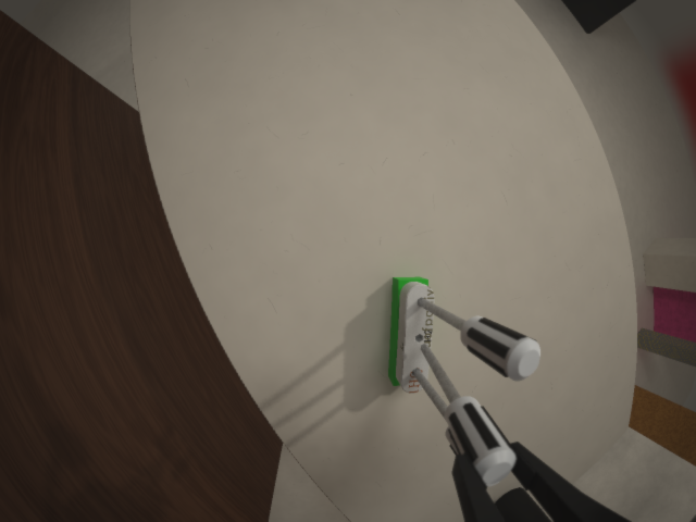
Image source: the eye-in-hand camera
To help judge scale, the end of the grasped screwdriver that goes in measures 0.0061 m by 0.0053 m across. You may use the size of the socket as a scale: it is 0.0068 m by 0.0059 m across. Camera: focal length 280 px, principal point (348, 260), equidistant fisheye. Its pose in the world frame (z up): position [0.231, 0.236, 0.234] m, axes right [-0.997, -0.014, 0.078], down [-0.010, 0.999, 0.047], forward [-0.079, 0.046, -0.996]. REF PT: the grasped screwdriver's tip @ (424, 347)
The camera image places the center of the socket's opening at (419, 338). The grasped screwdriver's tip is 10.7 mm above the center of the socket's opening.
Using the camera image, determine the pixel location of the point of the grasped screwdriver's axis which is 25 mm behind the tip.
(431, 360)
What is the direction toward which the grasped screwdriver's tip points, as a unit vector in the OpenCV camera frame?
[0.05, -0.05, 1.00]
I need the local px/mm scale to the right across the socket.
1.2
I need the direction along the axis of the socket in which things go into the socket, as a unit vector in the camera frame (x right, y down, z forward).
[-0.08, -0.05, 1.00]
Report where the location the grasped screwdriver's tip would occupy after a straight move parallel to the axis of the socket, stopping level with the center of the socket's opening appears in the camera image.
(419, 342)
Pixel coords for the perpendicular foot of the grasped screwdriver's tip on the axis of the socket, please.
(423, 343)
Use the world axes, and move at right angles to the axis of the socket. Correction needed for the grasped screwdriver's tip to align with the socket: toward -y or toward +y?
-y
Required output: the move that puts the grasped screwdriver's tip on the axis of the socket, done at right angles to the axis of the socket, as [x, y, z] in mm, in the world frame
[0.5, -3.2, 0.0]
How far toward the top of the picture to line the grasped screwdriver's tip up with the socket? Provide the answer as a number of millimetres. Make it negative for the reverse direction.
3.2
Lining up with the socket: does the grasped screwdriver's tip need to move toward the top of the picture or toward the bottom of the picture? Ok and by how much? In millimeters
3.2 mm up
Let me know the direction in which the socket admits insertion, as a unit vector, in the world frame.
[0.00, 0.00, -1.00]
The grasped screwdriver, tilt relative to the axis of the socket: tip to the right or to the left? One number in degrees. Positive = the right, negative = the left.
7.5
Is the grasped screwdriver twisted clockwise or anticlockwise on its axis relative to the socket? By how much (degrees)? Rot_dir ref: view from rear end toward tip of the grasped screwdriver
Hard to tell from this view: somewhere between 28.0° clockwise and 6.0° anticlockwise. I'd look again from closer, or from another side.
